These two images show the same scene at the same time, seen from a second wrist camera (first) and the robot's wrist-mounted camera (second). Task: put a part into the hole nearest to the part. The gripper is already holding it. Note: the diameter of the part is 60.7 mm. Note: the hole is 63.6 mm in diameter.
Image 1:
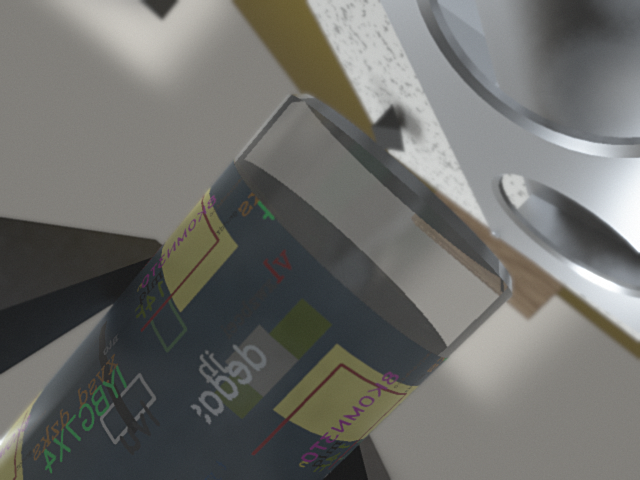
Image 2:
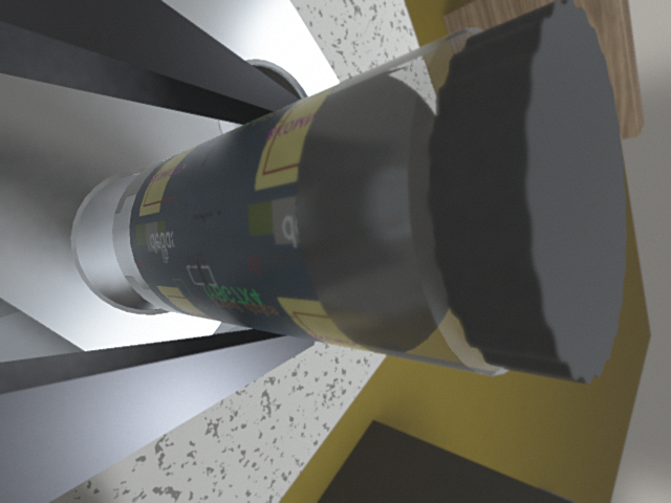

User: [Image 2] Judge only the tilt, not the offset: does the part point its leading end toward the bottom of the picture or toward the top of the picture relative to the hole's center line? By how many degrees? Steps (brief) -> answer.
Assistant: Leading end at (195, 236)
50 mm back along its center line: (272, 228)
If it were straight, that would be at (265, 232)
The difference has a component of 3.6 px toward the top of the picture
At about 3.31 px/mm, that's 3.6 / 3.31 = 1.1 mm
Its rear end leans asin(1.1 / 50) = 1° that way, so its leading end points toward the bottom of the picture
Answer: down, 1 deg

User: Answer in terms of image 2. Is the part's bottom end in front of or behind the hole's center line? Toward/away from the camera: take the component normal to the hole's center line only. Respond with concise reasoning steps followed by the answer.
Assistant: Image 2: leading end at (195, 236), hole at (157, 241)
Image 1: leading end at (401, 188), hole at (533, 41)
Let g be the gap along the axis, d the offset away from image 2's camera, and s the offset downward in image 2
s ≈ -1.5 mm
In image 2 it looks 13.8 mm out along the axis: 0.32 g + 0.95 d + 0.01 s = 13.8
In image 1 it looks 33.9 mm out along the axis: 0.85 g + 0.53 d - 0.04 s = 33.9
Solving: g = 38.9 mm, d = 1.4 mm
Answer: behind

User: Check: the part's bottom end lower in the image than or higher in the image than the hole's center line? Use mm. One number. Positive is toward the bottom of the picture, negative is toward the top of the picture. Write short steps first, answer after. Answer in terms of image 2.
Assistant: Leading end at (195, 236), hole at (157, 241)
Gap along the axis ≈ 39.1 mm
Pushed straight in, it lands at (160, 238)
Its miss has a component of 3.2 px toward the top of the picture
Scale that way ≈ 2.16 px/mm
Offset = 3.2 / 2.16 = 1.5 mm
Answer: -1.5

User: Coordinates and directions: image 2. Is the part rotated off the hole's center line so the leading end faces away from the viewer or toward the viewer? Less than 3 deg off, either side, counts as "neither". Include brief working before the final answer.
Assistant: If it were straight, the part would be seen about 24° from end-on
It's seen about 26° from end-on
Its rear end leans 26 - 24 = 2° away from the viewer, so its leading end points toward the viewer
Answer: neither

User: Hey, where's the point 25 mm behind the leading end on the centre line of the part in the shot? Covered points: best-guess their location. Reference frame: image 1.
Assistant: (323, 272)

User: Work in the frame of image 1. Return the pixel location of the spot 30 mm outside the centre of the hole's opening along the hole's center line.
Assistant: (427, 151)

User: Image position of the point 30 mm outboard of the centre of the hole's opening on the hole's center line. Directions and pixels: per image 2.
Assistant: (183, 240)

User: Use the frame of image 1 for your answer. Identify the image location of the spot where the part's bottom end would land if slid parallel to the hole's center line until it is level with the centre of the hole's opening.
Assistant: (535, 48)

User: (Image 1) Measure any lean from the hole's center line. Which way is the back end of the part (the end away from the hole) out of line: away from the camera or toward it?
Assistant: Away from the camera

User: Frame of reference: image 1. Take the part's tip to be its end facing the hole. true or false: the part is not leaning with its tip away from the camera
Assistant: true
